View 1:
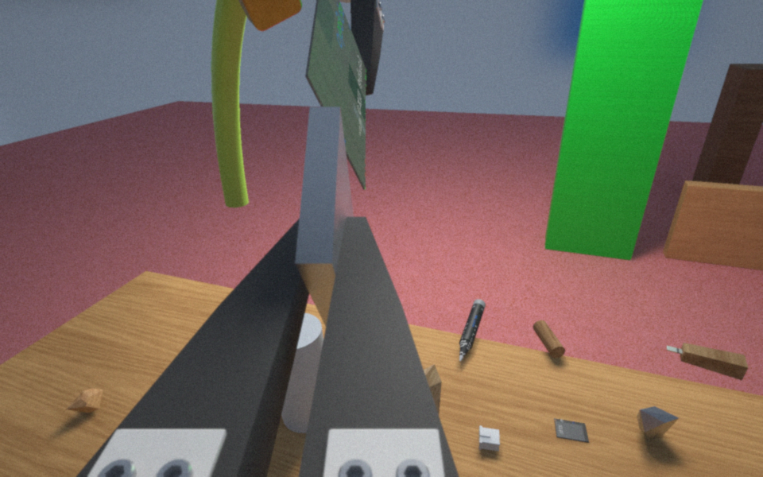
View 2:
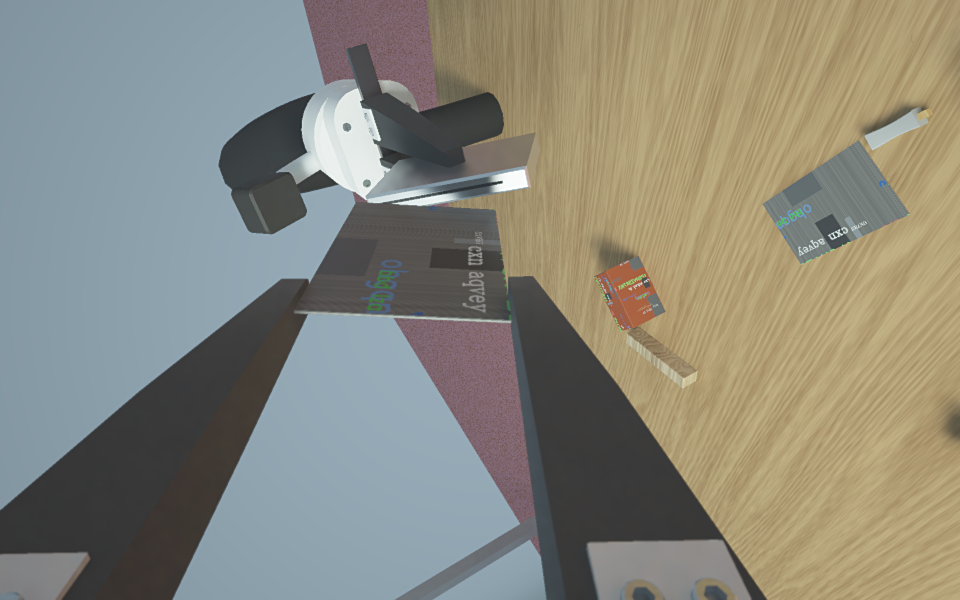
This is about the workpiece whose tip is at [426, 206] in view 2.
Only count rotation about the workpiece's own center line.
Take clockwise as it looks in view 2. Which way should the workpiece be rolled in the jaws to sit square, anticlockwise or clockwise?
Anticlockwise
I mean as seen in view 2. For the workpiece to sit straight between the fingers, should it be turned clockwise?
No
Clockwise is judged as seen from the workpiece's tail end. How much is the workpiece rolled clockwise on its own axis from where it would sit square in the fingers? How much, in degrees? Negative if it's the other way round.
4
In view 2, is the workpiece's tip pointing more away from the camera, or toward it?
Away
